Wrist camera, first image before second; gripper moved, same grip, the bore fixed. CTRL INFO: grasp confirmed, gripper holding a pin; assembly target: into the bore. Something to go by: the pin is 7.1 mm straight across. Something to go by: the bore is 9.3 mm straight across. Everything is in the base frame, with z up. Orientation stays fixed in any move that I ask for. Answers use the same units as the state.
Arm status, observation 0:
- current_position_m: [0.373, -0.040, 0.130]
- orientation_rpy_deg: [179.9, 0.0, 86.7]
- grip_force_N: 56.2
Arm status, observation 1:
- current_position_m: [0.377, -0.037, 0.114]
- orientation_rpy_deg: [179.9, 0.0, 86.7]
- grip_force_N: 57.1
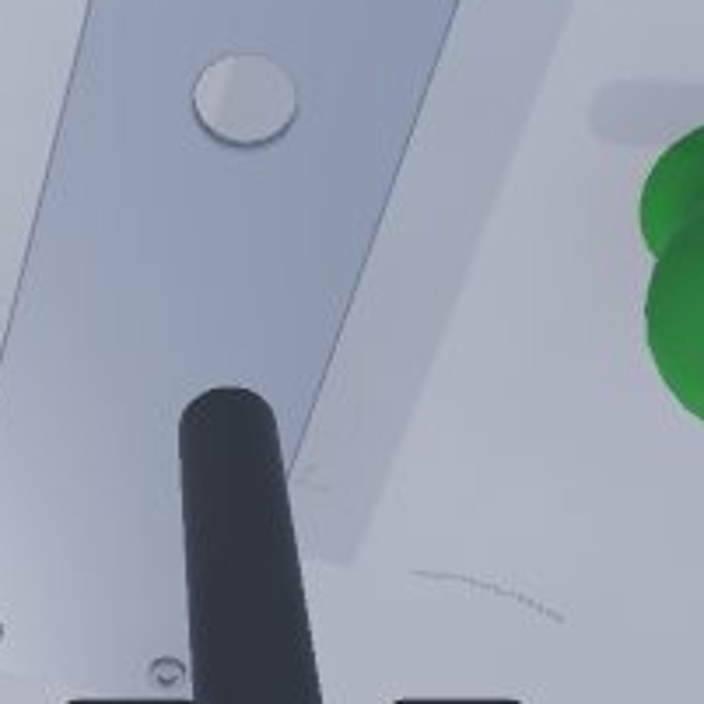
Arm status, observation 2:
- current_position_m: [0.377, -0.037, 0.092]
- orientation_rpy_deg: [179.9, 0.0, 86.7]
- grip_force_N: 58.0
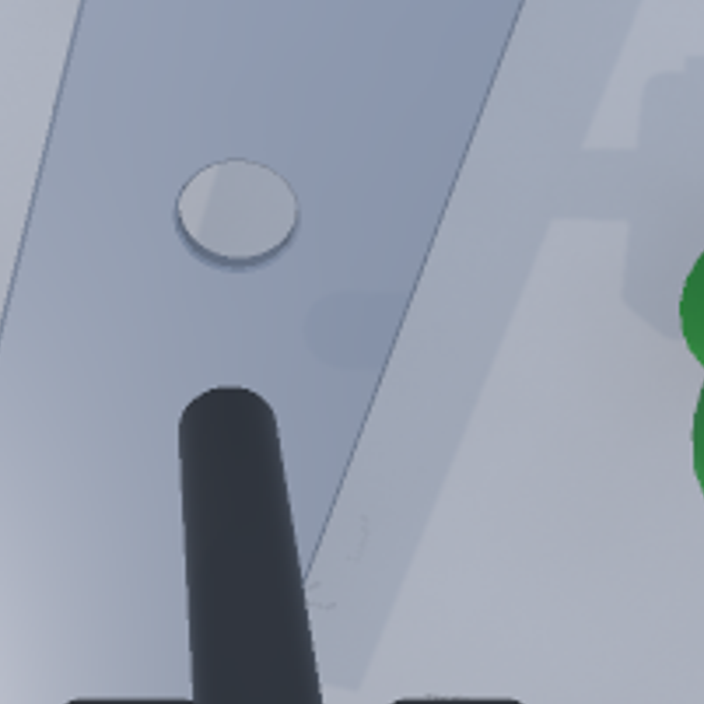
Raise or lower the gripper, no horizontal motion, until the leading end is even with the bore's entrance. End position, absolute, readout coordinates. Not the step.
[0.377, -0.037, 0.077]

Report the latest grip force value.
58.0 N

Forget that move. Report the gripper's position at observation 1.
[0.377, -0.037, 0.114]

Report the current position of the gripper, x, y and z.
[0.377, -0.037, 0.092]
